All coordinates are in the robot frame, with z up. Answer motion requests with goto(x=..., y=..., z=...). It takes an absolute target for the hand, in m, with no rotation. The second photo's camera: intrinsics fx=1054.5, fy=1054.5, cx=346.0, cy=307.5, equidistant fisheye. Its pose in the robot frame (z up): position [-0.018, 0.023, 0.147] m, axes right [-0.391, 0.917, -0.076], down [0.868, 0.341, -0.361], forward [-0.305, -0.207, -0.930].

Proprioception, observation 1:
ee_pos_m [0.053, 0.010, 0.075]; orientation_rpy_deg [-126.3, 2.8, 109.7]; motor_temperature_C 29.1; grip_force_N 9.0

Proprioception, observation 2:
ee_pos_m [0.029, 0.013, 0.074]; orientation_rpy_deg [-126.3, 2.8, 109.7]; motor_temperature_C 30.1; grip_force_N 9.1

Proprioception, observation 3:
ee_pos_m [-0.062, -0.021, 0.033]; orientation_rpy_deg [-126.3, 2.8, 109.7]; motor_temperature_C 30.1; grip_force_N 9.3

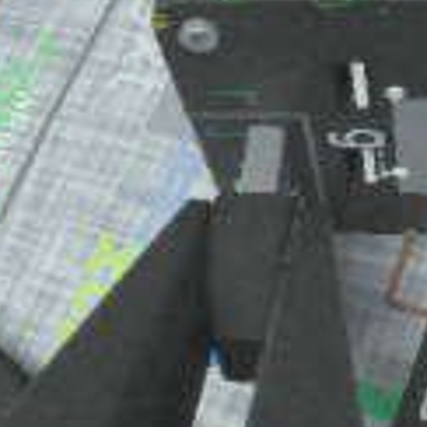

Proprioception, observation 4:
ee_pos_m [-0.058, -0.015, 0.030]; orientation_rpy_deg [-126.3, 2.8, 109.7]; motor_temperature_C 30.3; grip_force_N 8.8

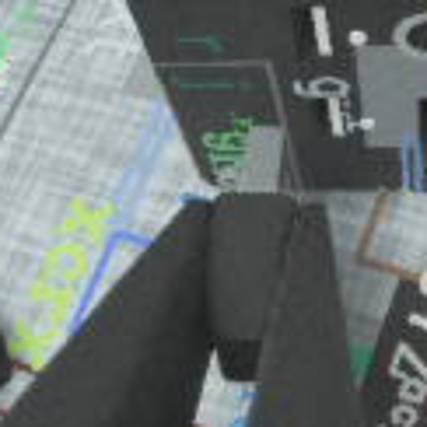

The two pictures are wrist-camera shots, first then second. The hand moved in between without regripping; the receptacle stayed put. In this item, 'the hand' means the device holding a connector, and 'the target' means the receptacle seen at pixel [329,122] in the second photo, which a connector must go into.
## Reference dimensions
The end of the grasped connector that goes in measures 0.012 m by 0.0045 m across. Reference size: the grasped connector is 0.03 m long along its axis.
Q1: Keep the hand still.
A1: goto(x=-0.058, y=-0.015, z=0.030)
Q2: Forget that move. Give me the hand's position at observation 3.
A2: [-0.062, -0.021, 0.033]
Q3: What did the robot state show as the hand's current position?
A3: [-0.058, -0.015, 0.030]
